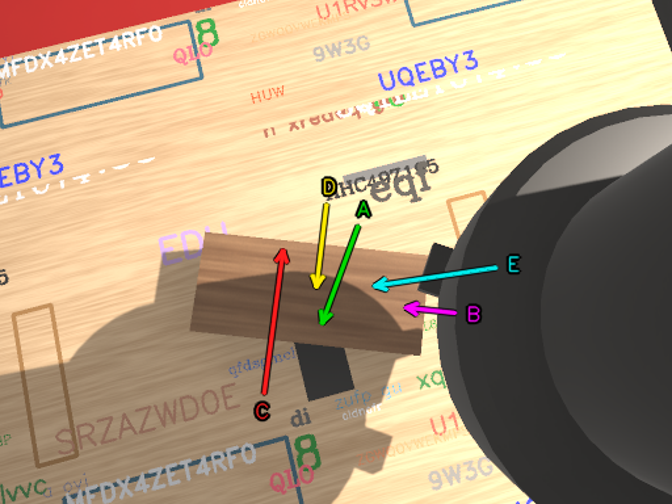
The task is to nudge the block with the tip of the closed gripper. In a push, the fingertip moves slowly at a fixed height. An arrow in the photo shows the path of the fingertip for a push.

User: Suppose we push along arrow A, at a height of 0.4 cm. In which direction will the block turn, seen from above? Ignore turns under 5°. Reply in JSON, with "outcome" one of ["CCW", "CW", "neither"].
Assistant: {"outcome": "CW"}
